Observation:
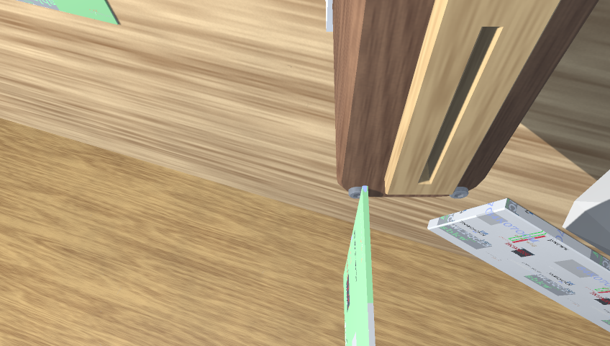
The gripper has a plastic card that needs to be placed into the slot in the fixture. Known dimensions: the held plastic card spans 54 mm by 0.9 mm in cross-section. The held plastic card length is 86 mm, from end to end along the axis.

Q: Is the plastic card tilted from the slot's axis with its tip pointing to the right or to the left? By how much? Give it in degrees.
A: 0°
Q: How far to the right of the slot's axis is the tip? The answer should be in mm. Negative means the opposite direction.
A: -20.2
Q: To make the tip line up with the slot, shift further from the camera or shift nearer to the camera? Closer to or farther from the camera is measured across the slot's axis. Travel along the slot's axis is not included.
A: Nearer
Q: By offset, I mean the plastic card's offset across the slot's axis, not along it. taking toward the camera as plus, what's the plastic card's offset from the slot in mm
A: -15.3 mm
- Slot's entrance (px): [450, 122]
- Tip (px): [353, 238]
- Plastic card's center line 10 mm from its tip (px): [354, 287]
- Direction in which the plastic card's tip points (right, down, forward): [0.00, -0.91, 0.42]
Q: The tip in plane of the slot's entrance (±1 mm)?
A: No
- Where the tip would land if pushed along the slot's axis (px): [350, 165]
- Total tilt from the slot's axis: 0°
